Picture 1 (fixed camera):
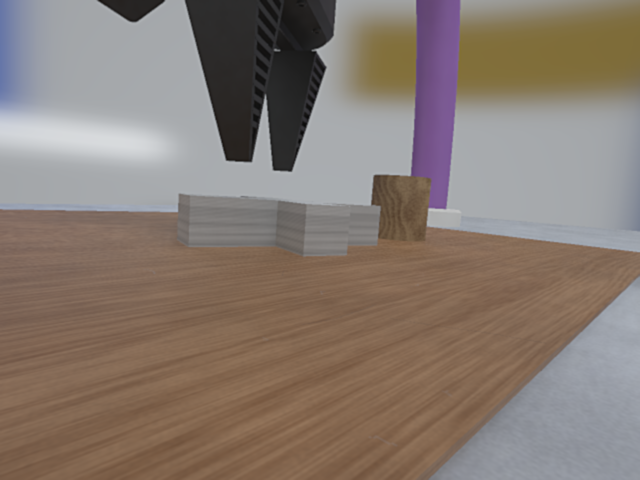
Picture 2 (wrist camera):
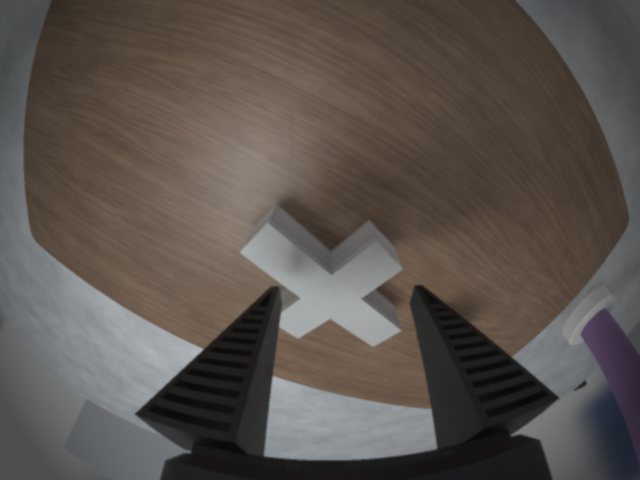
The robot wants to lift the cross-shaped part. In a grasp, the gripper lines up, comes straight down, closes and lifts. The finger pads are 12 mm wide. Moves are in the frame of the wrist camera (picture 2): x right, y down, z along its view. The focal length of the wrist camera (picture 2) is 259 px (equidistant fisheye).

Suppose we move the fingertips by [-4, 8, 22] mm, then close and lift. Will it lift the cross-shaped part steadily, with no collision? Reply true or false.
false

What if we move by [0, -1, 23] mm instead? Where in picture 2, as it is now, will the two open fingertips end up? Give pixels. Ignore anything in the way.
[286, 285] and [398, 284]
